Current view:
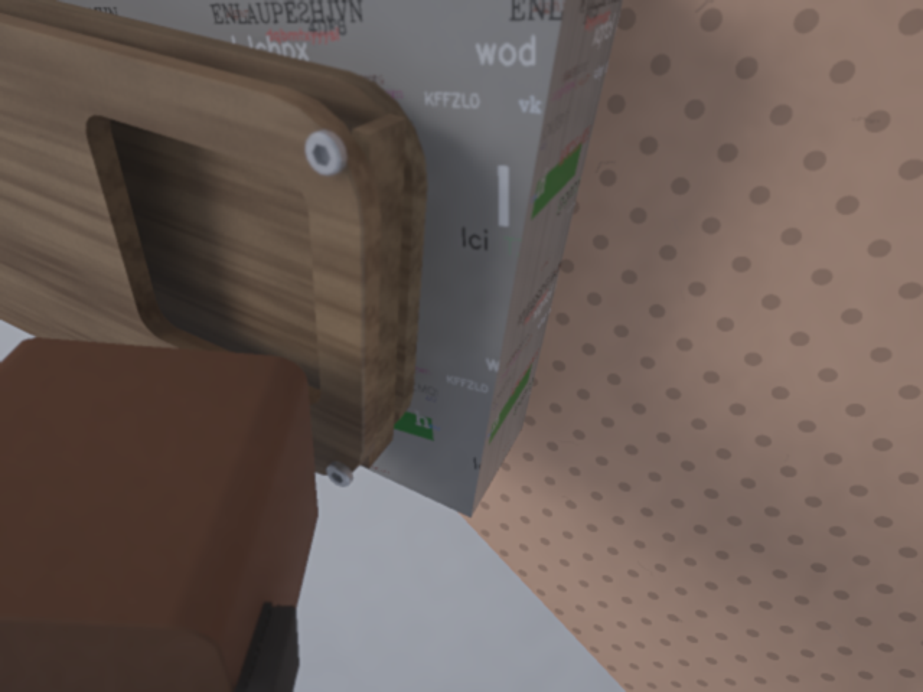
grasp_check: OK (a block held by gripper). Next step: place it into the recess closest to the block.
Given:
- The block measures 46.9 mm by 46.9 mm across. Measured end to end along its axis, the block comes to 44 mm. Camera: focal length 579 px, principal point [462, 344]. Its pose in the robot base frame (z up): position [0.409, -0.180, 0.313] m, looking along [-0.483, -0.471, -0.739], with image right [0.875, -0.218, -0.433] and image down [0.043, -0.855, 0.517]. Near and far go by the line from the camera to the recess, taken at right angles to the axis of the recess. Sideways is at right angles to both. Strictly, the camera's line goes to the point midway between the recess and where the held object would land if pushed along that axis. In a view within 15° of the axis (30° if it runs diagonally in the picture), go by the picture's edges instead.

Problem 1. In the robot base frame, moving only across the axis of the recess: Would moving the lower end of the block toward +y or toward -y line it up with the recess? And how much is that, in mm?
27 mm +y
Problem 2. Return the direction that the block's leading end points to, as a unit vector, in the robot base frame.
[-0.40, 0.15, -0.90]
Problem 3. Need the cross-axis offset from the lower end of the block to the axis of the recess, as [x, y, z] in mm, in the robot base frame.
[3.1, 26.9, 0.0]
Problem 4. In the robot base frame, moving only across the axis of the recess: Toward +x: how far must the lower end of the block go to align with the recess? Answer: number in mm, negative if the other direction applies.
3
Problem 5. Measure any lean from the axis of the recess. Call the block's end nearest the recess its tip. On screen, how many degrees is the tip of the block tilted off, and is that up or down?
18°, up
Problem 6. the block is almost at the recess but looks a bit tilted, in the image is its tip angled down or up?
its tip is angled up.
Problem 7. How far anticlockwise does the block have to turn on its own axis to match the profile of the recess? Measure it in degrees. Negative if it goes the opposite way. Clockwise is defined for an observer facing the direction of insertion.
0
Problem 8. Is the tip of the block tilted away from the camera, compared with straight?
Yes
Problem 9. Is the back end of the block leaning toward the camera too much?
Yes
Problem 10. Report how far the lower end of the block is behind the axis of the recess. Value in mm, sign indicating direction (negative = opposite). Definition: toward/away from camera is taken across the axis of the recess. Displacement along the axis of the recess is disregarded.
14
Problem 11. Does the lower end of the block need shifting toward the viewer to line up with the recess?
Yes
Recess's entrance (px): [208, 271]
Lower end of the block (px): [186, 444]
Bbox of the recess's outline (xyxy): [77, 108, 322, 412]
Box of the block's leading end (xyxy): [6, 333, 320, 526]
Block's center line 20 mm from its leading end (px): [138, 539]
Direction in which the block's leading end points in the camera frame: [0.00, -0.62, 0.79]
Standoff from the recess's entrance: 18 mm
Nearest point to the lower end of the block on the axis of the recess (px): [125, 317]
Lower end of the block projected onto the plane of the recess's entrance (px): [253, 389]
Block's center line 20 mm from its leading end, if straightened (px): [88, 524]
